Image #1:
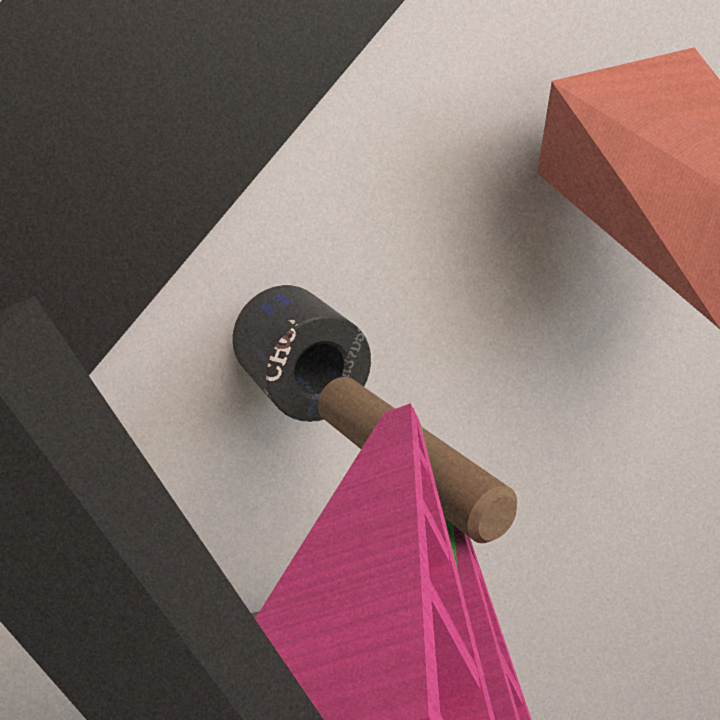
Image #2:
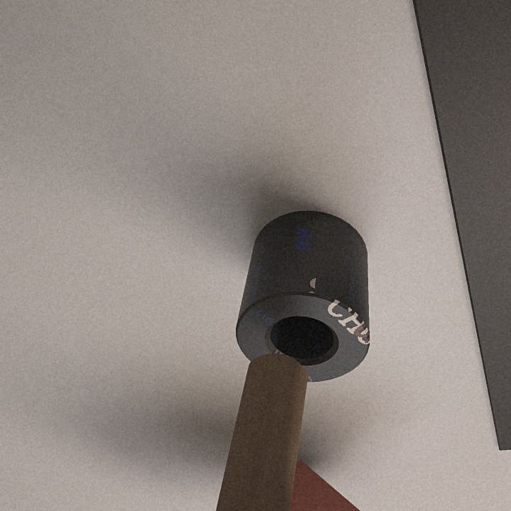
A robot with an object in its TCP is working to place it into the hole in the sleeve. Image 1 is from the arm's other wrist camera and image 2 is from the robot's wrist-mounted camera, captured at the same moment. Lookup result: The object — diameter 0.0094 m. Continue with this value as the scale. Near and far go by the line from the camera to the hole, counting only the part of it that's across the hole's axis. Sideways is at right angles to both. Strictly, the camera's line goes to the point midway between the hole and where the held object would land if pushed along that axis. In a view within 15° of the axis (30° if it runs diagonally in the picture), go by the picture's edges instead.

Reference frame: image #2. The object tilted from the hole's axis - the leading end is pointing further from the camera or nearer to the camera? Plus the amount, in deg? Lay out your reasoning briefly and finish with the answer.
If it were straight, the object would be seen about 52° from end-on
It's seen about 57° from end-on
Its tail end leans 57 - 52 = 5° further from the camera, so its leading end points nearer to the camera
So: nearer, 5°
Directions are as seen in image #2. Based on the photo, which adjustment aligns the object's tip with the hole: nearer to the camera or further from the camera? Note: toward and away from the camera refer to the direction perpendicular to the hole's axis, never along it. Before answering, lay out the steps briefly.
Image #2: leading end at (278, 366), hole at (301, 341)
Image #1: leading end at (336, 398), hole at (321, 370)
Let g be the gap along the axis, d the offset away from image #2's camera, and s the offset to the right in image #2
s ≈ -3.1 mm
In image #2 it looks 4.2 mm out along the axis: 0.76 g + 0.65 d + 0.01 s = 4.2
In image #1 it looks 1.8 mm across the axis (down is positive): -0.94 d - 0.33 s = 1.8
Solving: g = 6.3 mm, d = -0.8 mm
So: further
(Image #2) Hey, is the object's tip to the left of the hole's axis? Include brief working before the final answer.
Leading end at (278, 366), hole at (301, 341)
Gap along the axis ≈ 6.4 mm
Pushed straight in, it lands at (282, 336)
Its miss has a component of 19.0 px to the left
Scale that way ≈ 6.09 px/mm
Offset = 19.0 / 6.09 = 3.1 mm
So: yes
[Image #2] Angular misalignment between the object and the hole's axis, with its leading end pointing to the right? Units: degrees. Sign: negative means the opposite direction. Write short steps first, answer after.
Leading end at (278, 366)
20 mm back along its center line: (255, 495)
If it were straight, that would be at (262, 490)
The difference has a component of 6.8 px to the left
At about 7.71 px/mm, that's 6.8 / 7.71 = 0.9 mm
Its tail end leans asin(0.9 / 20) = 3° that way, so its leading end points to the right
So: 3
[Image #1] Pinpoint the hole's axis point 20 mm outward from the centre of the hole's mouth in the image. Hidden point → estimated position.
(366, 412)
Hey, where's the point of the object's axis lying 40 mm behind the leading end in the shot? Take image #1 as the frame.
(471, 498)
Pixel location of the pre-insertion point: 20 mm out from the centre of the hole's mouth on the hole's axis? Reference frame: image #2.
(290, 452)
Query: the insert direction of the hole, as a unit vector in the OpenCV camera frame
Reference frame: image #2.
[0.14, -0.64, 0.76]
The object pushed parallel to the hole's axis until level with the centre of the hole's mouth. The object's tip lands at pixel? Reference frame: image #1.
(323, 385)
